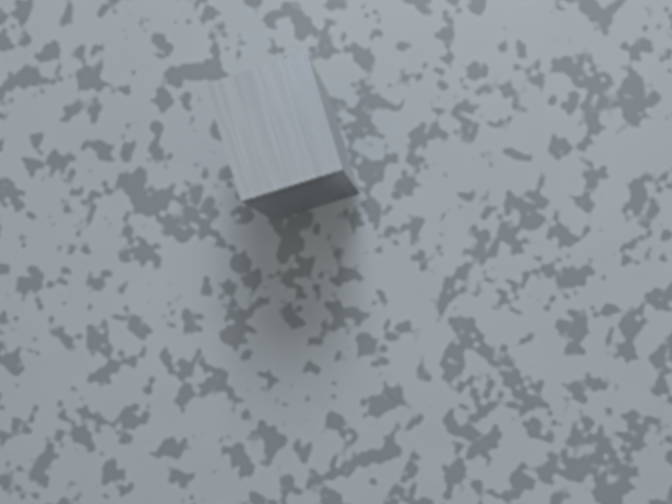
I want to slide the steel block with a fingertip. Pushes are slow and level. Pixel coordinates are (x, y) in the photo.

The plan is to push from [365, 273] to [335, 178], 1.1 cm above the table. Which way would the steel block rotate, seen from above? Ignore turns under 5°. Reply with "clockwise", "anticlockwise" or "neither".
anticlockwise
